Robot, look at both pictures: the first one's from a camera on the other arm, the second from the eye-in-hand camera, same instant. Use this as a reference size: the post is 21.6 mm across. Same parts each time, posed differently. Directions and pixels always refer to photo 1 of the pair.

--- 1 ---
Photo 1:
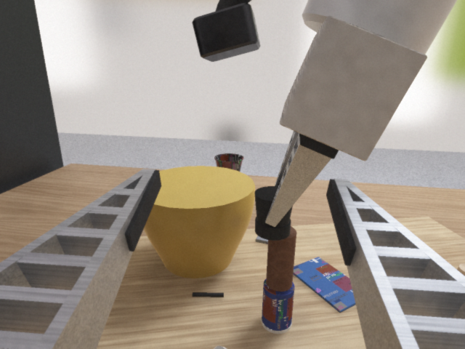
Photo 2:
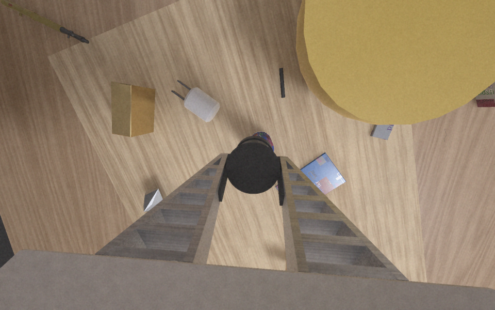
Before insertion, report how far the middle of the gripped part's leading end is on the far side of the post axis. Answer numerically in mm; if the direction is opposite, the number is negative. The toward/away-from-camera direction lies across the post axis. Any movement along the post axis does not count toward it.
-5
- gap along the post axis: 0 mm

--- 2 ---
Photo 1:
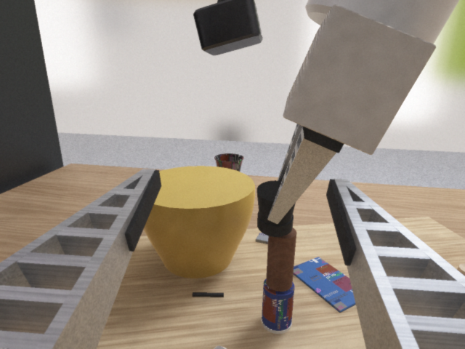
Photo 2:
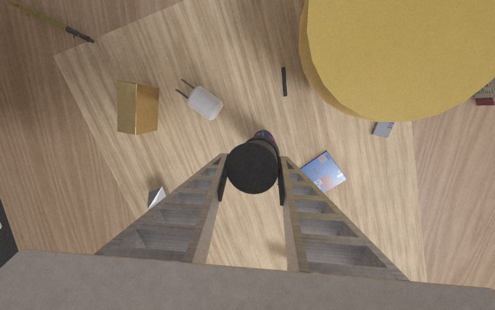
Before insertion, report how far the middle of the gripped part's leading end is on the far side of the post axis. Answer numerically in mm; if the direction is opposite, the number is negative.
-4
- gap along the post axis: 4 mm

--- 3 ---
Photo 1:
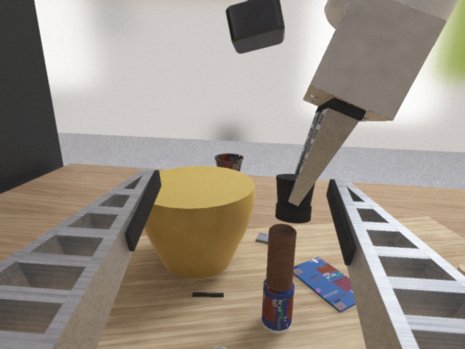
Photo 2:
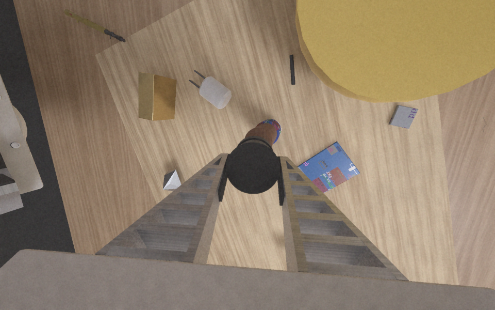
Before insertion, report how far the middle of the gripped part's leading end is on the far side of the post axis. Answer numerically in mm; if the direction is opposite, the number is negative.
0
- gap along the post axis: 11 mm

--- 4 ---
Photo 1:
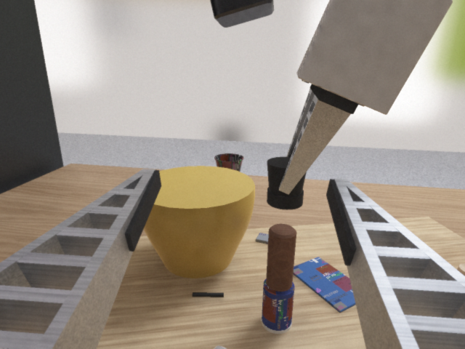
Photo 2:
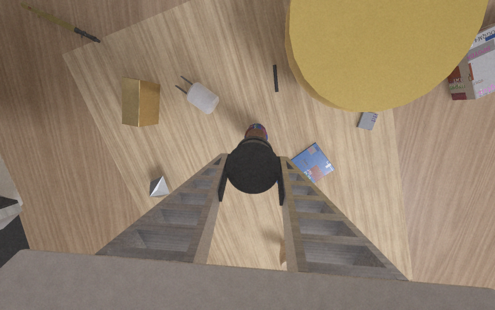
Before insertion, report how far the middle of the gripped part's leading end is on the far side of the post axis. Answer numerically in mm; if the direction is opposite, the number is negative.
0
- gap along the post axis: 23 mm

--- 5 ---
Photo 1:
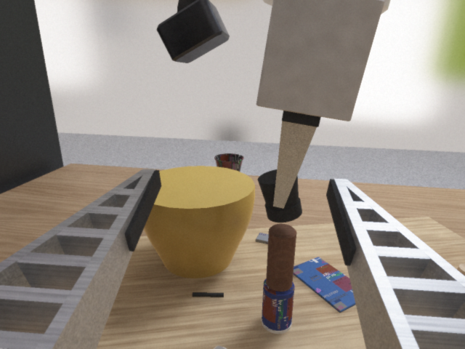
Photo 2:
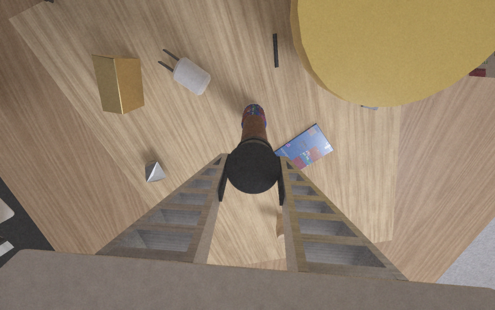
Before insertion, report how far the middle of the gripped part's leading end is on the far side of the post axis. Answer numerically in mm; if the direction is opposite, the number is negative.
0
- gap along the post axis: 13 mm
